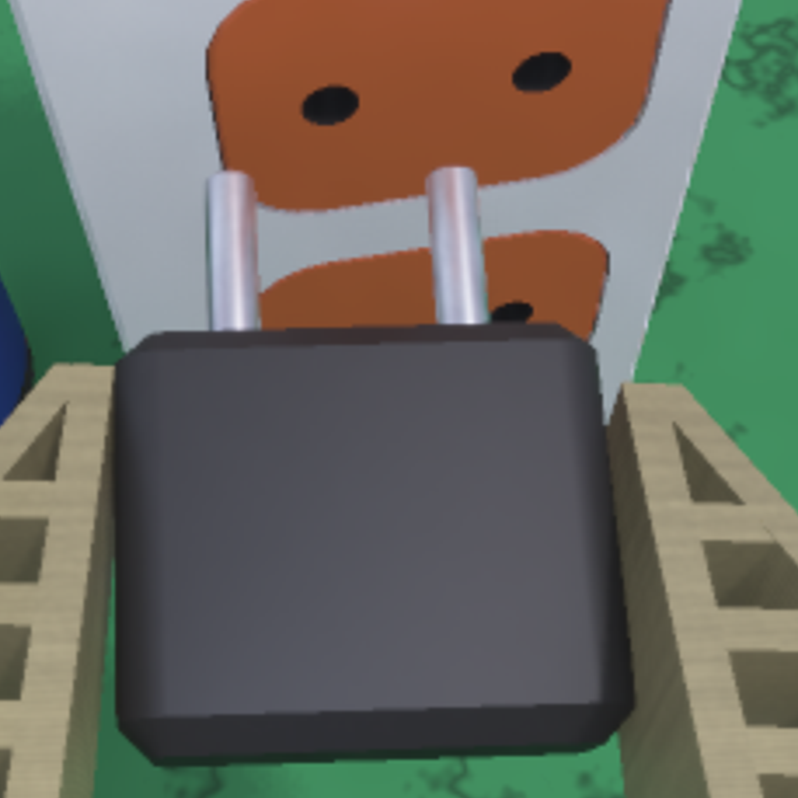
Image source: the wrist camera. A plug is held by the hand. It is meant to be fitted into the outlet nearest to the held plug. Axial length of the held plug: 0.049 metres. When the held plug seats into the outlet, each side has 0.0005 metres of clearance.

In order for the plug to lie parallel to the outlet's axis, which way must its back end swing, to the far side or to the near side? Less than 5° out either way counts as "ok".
near side
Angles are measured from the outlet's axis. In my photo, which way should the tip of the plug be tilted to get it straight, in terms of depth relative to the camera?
Away from the camera
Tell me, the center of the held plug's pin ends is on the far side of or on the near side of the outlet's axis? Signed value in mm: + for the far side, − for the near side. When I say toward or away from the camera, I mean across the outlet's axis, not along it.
-3
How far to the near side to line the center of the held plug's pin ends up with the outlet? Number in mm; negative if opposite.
-3
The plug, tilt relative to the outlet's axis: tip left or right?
right
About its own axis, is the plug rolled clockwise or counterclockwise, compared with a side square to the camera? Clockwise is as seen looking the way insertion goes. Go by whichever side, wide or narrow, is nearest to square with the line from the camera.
clockwise
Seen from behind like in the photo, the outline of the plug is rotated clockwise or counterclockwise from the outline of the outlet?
clockwise
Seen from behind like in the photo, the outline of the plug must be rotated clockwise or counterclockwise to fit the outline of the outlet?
counterclockwise
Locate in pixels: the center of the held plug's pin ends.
[339, 176]
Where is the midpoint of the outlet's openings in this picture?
[435, 89]
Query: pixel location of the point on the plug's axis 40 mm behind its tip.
[368, 639]
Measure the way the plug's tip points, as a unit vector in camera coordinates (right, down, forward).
[-0.03, -0.95, 0.30]
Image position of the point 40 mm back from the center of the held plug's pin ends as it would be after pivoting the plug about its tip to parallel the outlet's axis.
[419, 611]
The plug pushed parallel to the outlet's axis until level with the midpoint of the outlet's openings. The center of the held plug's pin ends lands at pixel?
[324, 94]
